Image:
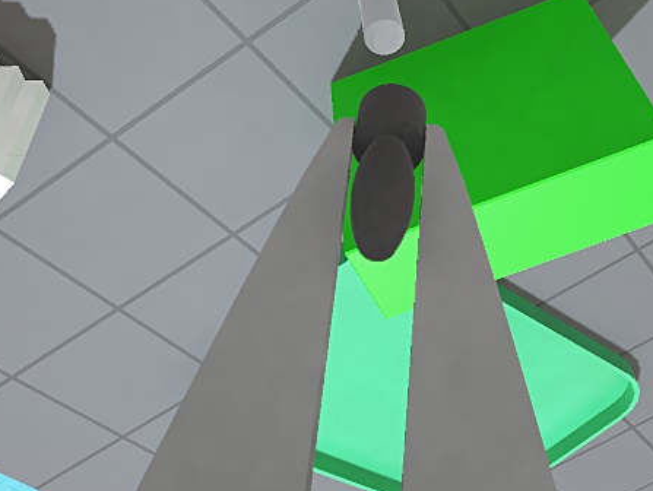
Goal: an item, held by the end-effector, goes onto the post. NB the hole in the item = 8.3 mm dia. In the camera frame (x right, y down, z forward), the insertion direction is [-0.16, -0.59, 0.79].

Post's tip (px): (385, 41)
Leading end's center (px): (392, 112)
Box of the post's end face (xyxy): [373, 30, 397, 51]
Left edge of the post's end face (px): (373, 43)
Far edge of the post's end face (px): (387, 51)
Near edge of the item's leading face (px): (387, 82)
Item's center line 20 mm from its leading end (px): (384, 179)
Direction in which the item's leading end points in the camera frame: [0.01, -0.54, 0.84]
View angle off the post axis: 30 degrees
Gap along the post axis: 15.8 mm
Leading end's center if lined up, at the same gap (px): (394, 87)
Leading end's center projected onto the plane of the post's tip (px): (384, 65)
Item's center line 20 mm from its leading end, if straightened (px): (406, 184)
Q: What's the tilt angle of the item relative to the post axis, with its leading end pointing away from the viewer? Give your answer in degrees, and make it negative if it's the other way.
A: +5
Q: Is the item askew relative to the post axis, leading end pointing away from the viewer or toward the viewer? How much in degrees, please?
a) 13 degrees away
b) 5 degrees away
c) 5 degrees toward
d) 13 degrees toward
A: b
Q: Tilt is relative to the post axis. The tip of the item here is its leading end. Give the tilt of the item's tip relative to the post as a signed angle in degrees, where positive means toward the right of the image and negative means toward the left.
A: +9°
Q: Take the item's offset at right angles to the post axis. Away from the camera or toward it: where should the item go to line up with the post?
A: Toward it
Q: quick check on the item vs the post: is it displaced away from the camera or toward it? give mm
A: away from the camera, 5.1 mm
